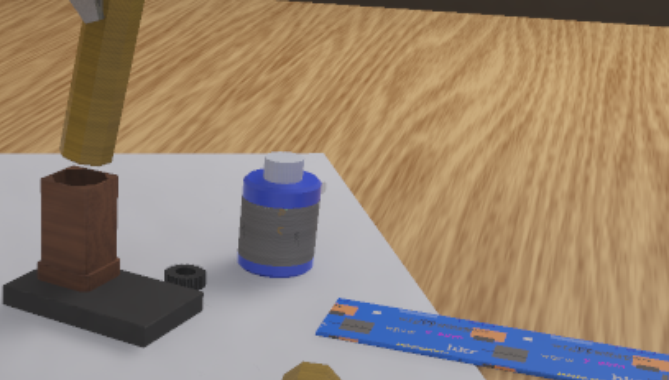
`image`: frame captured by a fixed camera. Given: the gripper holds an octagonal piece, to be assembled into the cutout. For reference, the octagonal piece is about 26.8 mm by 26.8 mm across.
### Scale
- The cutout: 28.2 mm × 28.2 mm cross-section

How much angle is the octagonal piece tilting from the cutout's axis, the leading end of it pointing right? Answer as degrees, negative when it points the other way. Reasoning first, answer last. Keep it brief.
Leading end at (85, 157)
50 mm back along its center line: (103, 62)
If it were straight, that would be at (86, 60)
The difference has a component of 16.8 px right
At about 1.98 px/mm, that's 16.8 / 1.98 = 8.5 mm
Its rear end leans asin(8.5 / 50) = 10° that way, so its leading end points left
Final answer: -10
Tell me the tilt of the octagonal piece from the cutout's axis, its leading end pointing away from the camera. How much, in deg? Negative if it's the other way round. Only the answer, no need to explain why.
2
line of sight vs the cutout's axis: 72°
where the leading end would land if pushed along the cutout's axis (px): (84, 175)
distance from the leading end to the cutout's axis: 4.7 mm
